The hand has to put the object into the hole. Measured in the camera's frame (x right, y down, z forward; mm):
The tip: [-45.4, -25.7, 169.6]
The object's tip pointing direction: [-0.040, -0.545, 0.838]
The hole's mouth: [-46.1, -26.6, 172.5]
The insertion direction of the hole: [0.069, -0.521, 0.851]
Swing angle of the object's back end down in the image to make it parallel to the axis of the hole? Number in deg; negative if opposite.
-2

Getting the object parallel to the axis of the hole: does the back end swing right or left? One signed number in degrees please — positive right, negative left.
-6

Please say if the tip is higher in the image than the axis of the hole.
yes

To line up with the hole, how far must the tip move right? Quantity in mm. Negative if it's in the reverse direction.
-1
